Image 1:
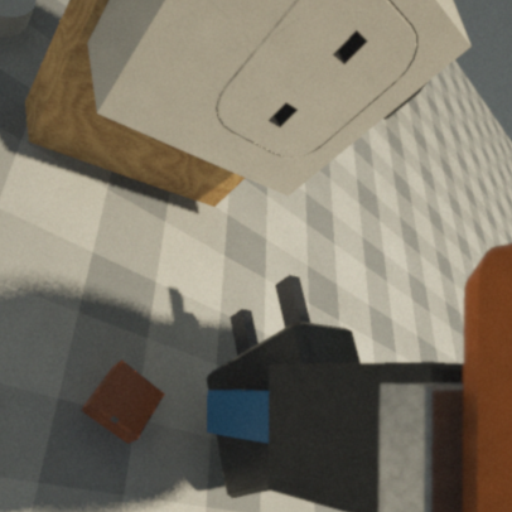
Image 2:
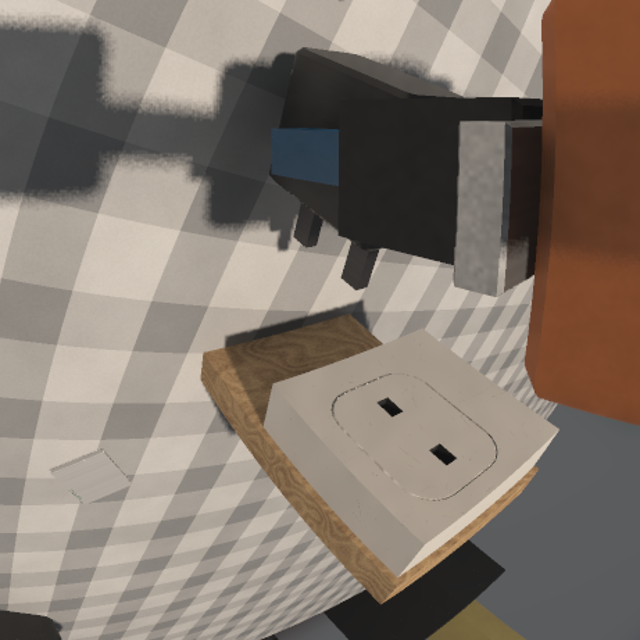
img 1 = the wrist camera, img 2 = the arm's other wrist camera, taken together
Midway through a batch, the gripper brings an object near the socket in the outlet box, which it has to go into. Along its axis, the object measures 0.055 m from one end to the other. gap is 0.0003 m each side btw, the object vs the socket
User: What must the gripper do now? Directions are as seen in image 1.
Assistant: Twist the object 2 degrees clockwise, as seen from its tail end. Shift the object 27 mm right and 32 mm closer to the camera. Then guide it straight in.
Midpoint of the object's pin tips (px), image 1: [262, 297]
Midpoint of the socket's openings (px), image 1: [314, 83]
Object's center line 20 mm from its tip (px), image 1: [276, 359]
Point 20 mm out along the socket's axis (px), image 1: [333, 152]
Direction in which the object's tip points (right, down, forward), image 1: [-0.21, -0.94, 0.26]
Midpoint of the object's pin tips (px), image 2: [327, 262]
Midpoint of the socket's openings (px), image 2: [415, 430]
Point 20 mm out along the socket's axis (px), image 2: [438, 383]
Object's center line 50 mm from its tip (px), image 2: [374, 90]
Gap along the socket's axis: 36 mm
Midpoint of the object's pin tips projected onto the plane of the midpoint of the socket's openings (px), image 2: [303, 355]
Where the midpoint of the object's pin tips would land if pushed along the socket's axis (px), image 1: [239, 193]
